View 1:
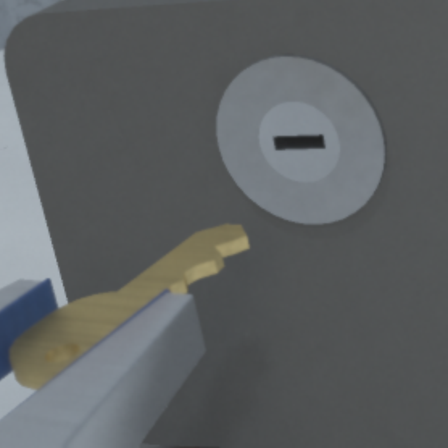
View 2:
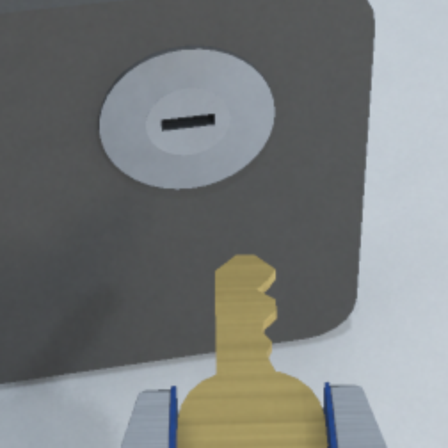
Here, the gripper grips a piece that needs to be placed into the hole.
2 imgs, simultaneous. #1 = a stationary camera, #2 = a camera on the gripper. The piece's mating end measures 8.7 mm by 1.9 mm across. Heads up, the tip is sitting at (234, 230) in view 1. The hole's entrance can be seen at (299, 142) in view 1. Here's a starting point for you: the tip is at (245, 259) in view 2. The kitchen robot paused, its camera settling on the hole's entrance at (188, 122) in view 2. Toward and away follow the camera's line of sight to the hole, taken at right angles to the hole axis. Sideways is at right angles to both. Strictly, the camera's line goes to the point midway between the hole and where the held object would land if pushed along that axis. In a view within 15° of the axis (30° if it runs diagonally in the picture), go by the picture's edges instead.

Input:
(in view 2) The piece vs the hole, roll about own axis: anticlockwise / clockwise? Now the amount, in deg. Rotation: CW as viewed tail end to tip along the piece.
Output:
0°

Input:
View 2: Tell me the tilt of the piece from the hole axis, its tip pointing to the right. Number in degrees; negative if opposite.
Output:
+8
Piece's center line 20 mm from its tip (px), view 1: (146, 299)
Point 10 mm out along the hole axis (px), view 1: (274, 166)
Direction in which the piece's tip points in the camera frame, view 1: [0.39, -0.32, 0.86]
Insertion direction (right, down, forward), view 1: [0.25, -0.32, 0.91]
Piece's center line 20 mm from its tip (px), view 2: (249, 372)
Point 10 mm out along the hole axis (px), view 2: (195, 159)
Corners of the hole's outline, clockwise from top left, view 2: (160, 119), (214, 113), (215, 124), (161, 131)
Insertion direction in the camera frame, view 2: [-0.16, -0.54, 0.83]
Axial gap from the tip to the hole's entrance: 0.0333 m
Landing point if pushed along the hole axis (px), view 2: (211, 119)
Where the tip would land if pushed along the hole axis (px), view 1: (321, 141)
